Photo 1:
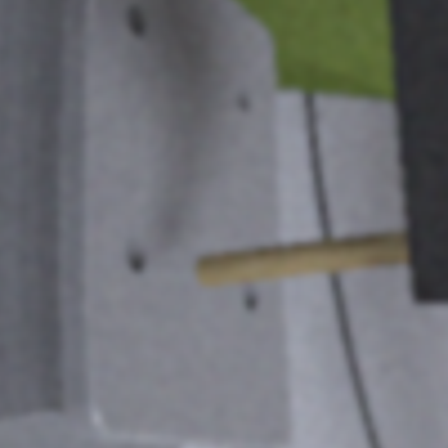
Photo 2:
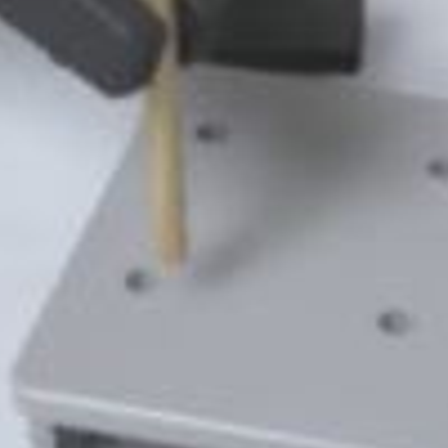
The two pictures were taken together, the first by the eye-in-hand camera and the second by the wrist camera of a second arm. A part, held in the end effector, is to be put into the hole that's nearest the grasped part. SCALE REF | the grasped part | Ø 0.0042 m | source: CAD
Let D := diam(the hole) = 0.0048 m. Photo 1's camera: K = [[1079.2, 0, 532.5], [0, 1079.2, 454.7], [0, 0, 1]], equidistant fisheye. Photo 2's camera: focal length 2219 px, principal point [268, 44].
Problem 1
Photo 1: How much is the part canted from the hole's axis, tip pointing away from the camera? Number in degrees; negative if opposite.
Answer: 1

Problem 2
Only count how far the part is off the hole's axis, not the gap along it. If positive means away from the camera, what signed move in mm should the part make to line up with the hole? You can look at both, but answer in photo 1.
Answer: -3.8 mm

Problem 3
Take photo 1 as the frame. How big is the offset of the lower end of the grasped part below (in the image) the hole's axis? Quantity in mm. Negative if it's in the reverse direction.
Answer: 3.8

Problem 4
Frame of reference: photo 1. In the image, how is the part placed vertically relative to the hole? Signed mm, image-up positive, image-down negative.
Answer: -3.8 mm

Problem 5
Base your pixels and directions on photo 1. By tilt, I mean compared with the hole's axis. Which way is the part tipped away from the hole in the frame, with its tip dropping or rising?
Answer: rising
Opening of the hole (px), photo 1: [135, 254]
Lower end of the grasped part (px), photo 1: [203, 271]
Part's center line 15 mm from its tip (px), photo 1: [310, 257]
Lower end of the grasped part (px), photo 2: [171, 254]
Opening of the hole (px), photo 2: [143, 280]
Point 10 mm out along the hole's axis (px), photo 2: [140, 218]
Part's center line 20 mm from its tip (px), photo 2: [163, 128]
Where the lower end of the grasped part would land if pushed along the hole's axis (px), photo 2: [172, 299]
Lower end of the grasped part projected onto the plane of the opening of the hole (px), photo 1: [155, 280]

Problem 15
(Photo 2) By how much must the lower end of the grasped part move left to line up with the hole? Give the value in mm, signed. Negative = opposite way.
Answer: 3.7

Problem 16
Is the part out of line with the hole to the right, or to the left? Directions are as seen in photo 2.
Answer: right

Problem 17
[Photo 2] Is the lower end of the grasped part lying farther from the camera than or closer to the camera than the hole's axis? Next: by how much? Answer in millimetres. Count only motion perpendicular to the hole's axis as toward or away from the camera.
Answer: 3.9 mm closer

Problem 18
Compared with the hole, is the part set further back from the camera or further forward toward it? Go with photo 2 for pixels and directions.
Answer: Further forward
